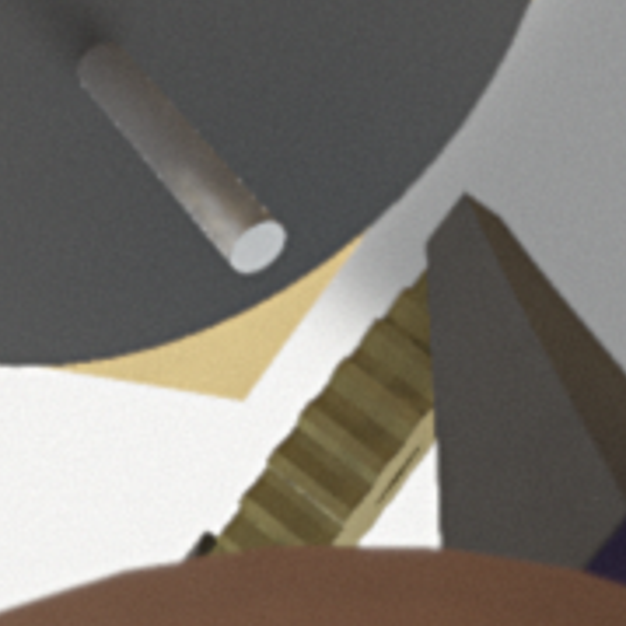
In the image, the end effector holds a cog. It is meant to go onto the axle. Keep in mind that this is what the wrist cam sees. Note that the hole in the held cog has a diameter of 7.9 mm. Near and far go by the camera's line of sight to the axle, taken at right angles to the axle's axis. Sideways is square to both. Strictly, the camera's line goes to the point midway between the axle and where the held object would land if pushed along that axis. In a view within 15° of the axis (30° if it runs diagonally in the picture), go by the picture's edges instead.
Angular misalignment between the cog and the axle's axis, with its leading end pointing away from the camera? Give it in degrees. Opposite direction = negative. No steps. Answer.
-25

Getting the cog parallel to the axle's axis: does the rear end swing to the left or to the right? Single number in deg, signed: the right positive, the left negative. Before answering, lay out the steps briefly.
Leading end at [329, 418]
10 mm back along its center line: [409, 480]
If it were straight, that would be at [385, 487]
The difference has a component of 22.4 px to the right
At about 10.41 px/mm, that's 22.4 / 10.41 = 2.2 mm
Its rear end leans asin(2.2 / 10) = 13° that way, so its leading end points to the left
Answer: -13

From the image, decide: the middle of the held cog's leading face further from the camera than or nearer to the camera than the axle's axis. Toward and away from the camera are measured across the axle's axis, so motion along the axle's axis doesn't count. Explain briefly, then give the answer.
Leading end at [329, 418], axle at [258, 247]
Gap along the axis ≈ 26.8 mm
Pushed straight on, it lands at [199, 257]
Its miss has a component of 29.4 px nearer to the camera
Scale that way ≈ 5.64 px/mm
Offset = 29.4 / 5.64 = 5.2 mm
Answer: nearer
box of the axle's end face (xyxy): [231, 222, 284, 272]
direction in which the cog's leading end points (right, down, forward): [-0.79, -0.58, 0.20]
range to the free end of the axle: 17.2 cm
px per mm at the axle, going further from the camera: 5.5
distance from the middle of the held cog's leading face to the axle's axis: 7.8 mm
